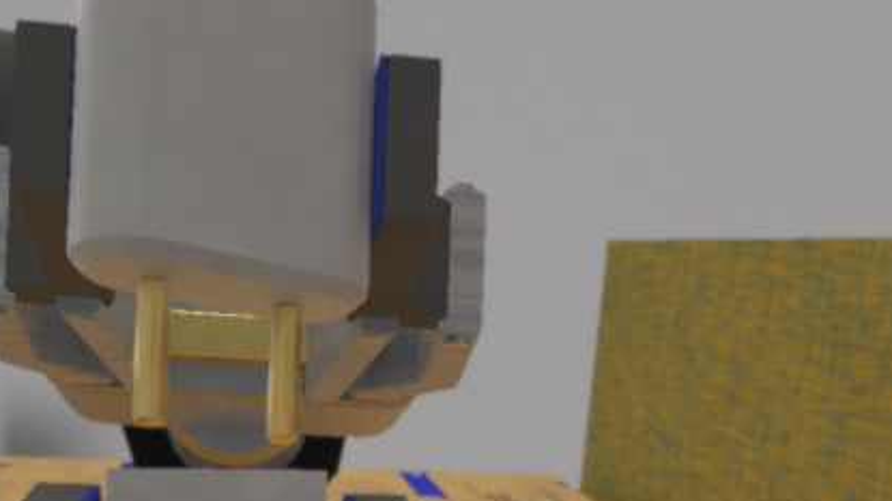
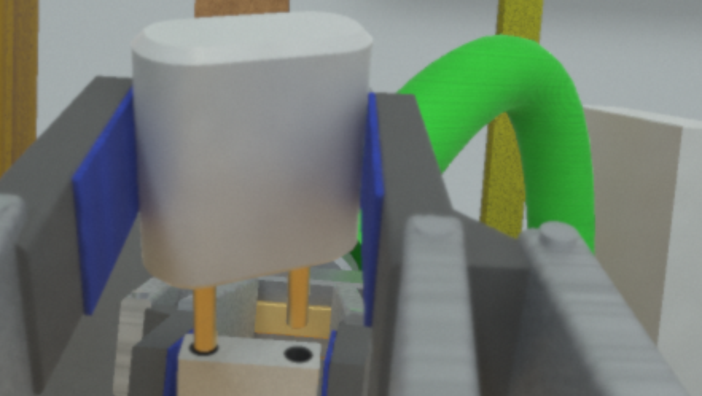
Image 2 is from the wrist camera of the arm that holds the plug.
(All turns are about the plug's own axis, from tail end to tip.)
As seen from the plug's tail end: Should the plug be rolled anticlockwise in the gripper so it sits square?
No
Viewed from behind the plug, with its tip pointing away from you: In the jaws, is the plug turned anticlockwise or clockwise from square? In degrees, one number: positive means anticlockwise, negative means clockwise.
25
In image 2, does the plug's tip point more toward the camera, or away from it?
Away
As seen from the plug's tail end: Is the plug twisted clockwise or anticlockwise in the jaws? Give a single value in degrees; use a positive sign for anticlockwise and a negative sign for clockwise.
25
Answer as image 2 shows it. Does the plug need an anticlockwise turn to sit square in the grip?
No
